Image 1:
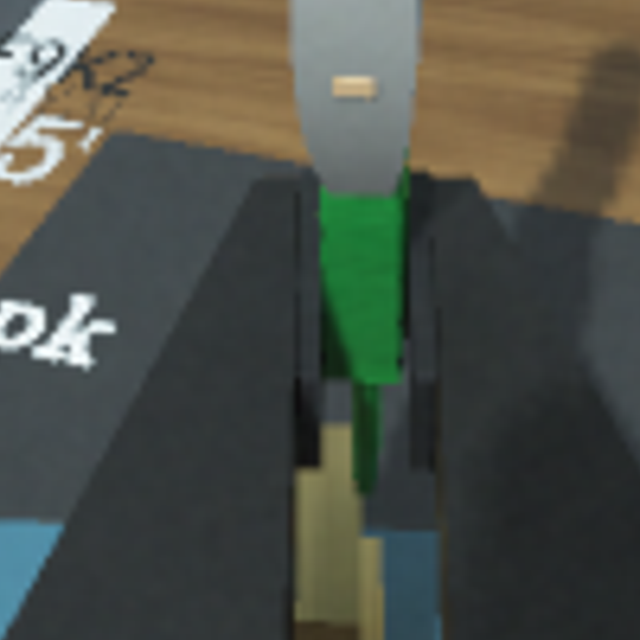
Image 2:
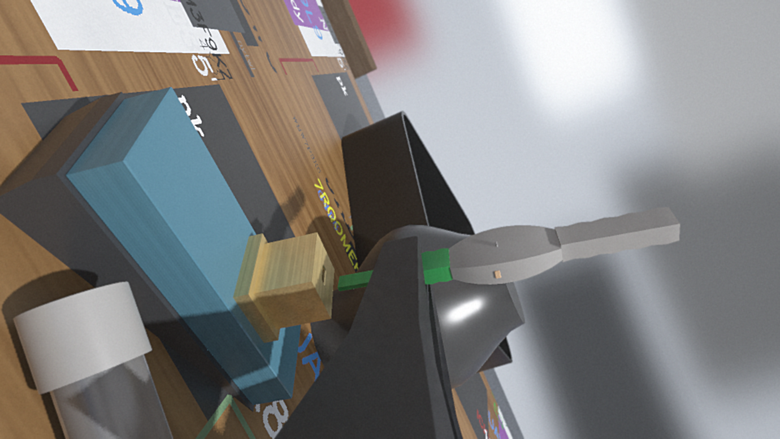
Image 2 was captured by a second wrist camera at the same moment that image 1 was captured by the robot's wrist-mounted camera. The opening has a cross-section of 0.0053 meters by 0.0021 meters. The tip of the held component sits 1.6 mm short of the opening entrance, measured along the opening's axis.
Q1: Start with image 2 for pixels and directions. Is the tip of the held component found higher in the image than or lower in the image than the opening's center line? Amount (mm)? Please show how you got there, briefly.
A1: Tip at [339, 283], opening at [324, 274]
Gap along the axis ≈ 1.6 mm
Pushed straight in, it lands at [333, 284]
Its miss has a component of 11.8 px toward the bottom of the picture
Scale that way ≈ 3.82 px/mm
Offset = 11.8 / 3.82 = 3.1 mm
Answer: Lower, 3.1 mm

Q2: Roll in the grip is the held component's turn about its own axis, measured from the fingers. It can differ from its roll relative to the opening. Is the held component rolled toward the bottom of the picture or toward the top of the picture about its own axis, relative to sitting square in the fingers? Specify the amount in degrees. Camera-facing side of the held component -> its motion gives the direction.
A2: Up, 5°

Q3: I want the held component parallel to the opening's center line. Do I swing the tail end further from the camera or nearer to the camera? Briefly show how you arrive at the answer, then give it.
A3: If it were straight, the held component would be seen about 75° from end-on
It's seen about 72° from end-on
Its tail end leans 75 - 72 = 3° nearer to the camera, so its tip points further from the camera
Answer: Further

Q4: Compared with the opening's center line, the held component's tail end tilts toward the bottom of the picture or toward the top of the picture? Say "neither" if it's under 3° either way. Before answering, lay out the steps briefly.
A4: Tip at [339, 283]
50 mm back along its center line: [527, 249]
If it were straight, that would be at [525, 245]
The difference has a component of 4.1 px toward the bottom of the picture
At about 3.97 px/mm, that's 4.1 / 3.97 = 1.0 mm
Its tail end leans asin(1.0 / 50) = 1° that way, so its tip points toward the top of the picture
Answer: neither

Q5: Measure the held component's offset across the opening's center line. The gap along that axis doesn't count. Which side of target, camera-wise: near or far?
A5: Far.

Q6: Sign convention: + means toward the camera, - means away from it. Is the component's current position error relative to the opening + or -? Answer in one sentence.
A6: The error is -.
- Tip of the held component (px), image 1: [366, 469]
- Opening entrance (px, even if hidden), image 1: [257, 518]
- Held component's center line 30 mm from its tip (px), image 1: [365, 156]
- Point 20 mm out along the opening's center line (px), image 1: [255, 308]
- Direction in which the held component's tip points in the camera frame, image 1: [0.03, 0.75, 0.66]
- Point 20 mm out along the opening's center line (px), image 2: [399, 259]
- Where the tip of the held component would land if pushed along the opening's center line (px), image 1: [366, 484]
